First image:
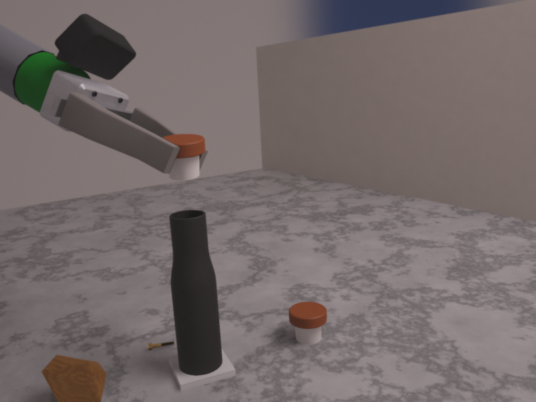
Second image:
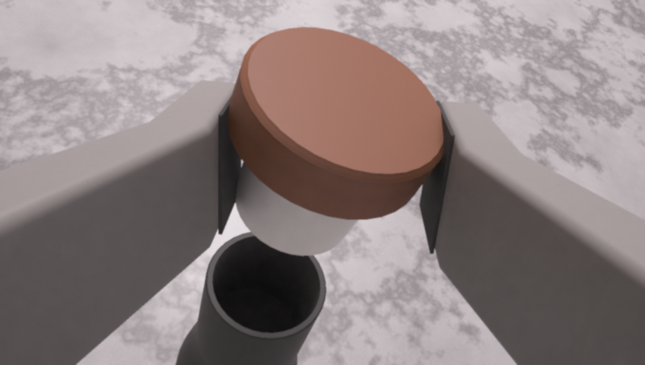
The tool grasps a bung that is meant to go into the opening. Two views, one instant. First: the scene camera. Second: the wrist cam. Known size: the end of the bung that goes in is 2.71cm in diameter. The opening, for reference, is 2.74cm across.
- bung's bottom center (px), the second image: [293, 205]
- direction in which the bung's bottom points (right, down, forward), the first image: [0.02, 0.94, 0.35]
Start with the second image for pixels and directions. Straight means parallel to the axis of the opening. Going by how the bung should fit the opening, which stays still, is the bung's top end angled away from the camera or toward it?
The top end is angled 5 degrees away from the camera.
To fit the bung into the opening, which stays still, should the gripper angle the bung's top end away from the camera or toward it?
Angle the top end 5 degrees toward the camera.
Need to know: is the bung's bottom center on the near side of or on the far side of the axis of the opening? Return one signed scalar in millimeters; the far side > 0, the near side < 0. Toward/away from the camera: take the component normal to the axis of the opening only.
0
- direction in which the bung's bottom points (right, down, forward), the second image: [-0.34, 0.63, 0.70]
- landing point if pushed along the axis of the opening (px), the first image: [187, 214]
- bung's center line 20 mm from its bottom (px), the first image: [182, 152]
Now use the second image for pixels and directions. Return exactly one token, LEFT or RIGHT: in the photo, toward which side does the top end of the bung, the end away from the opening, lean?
RIGHT
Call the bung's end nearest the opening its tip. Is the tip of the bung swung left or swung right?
It's swung left.
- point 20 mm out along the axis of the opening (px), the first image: [185, 191]
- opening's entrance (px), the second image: [267, 281]
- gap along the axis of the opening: 33 mm
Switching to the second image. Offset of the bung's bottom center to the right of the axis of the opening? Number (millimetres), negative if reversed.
0
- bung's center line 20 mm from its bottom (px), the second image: [326, 139]
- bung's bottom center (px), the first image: [184, 175]
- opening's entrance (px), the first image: [187, 214]
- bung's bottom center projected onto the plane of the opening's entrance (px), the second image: [267, 281]
